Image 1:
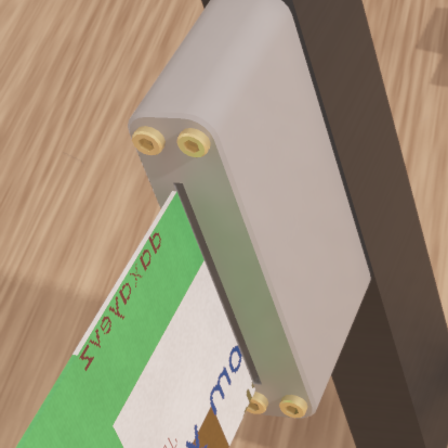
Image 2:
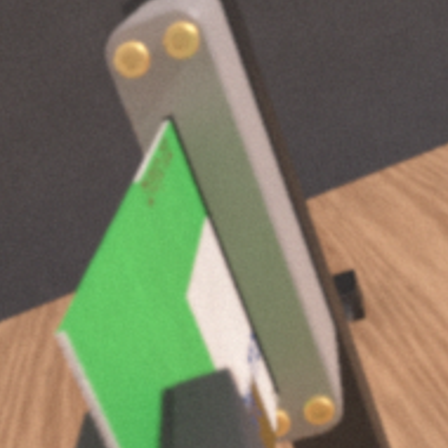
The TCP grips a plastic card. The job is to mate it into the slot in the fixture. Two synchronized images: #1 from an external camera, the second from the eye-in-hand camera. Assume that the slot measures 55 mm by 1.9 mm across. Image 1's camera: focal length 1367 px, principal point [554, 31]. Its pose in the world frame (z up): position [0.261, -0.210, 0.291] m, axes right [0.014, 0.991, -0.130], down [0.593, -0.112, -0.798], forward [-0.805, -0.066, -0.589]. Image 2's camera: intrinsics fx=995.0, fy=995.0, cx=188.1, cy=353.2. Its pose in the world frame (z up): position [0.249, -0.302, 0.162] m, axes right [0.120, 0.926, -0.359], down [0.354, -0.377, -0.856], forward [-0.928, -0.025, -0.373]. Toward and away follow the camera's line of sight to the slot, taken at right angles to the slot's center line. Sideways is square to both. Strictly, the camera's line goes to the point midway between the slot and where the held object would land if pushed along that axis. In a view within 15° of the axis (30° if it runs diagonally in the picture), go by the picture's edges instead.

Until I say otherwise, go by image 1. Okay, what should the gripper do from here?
It's lined up and straight, so slide it straight in.
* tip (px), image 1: [216, 295]
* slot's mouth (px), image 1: [220, 289]
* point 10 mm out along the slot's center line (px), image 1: [198, 330]
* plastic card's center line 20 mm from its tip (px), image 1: [171, 381]
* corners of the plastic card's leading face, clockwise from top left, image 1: [174, 196], [179, 196], [254, 384], [250, 384]
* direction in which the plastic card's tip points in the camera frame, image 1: [0.21, -0.60, 0.77]
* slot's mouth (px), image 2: [224, 263]
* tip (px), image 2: [223, 267]
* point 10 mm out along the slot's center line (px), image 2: [221, 284]
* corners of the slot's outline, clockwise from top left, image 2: [162, 120], [173, 116], [279, 391], [269, 394]
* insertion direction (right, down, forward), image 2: [0.09, -0.43, 0.90]
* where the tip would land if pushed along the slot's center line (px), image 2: [224, 264]
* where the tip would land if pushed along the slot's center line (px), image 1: [220, 289]
